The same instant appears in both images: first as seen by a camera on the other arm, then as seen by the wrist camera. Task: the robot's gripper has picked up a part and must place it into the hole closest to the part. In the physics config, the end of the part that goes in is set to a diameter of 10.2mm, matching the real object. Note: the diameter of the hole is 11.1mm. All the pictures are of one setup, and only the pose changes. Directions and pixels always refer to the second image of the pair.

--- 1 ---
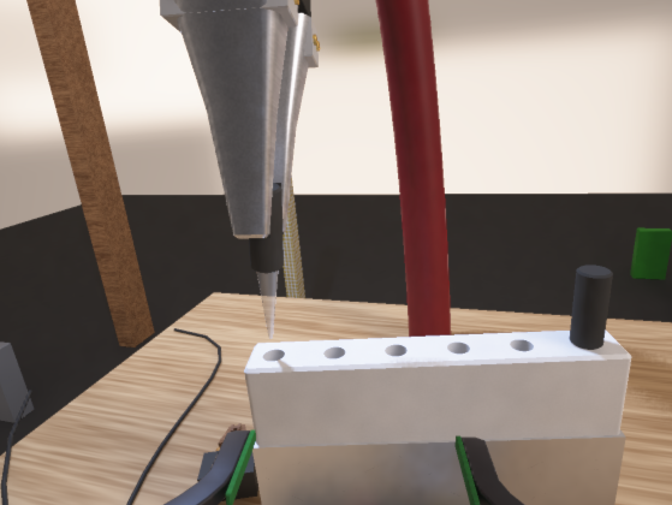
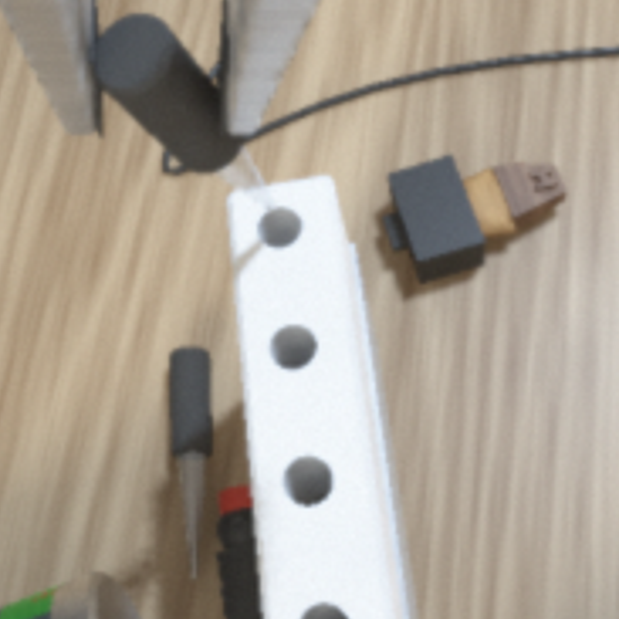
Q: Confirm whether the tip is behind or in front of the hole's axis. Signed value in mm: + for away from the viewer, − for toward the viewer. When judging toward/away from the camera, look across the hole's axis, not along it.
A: 0
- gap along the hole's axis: 10 mm

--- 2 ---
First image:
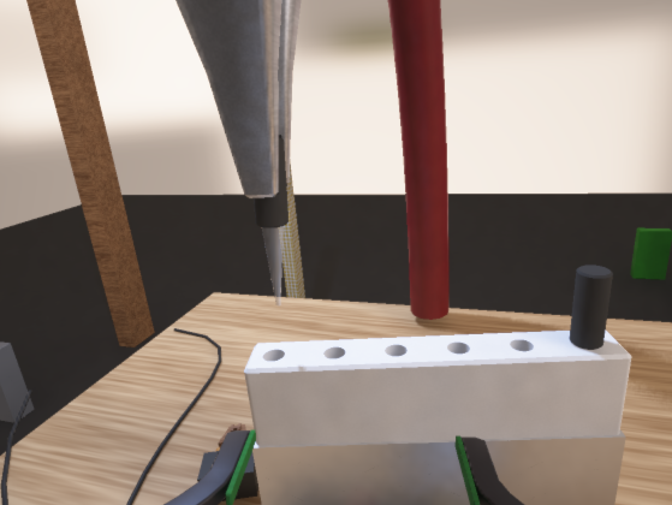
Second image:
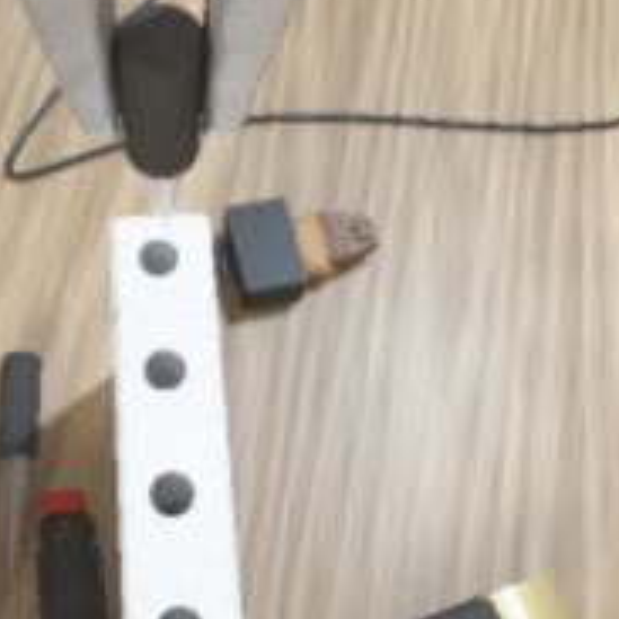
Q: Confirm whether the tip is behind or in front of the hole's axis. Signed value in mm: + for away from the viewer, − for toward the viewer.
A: -5
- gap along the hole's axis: 27 mm

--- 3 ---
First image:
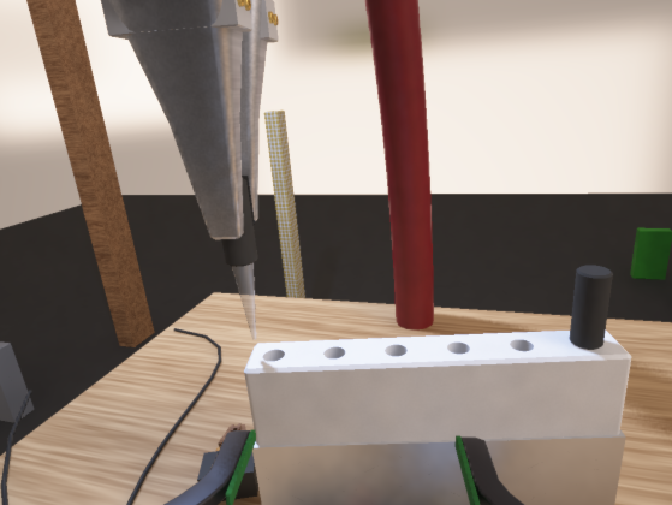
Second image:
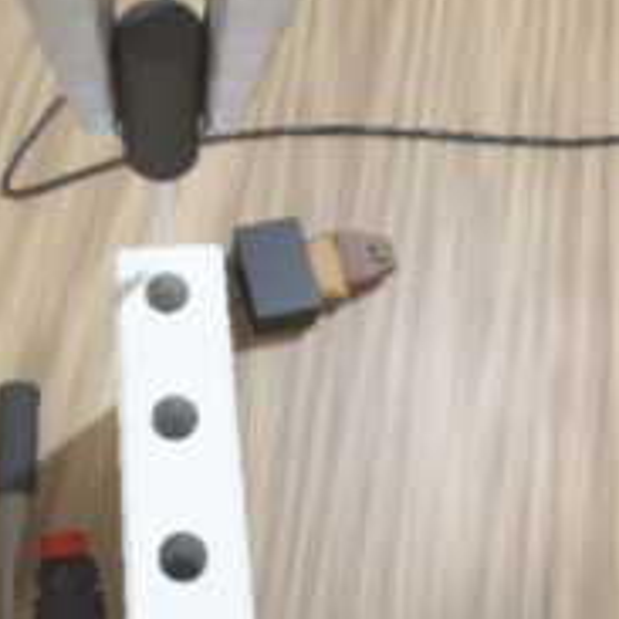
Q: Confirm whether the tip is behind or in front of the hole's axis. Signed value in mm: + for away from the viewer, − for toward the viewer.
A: +8
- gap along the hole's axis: 10 mm
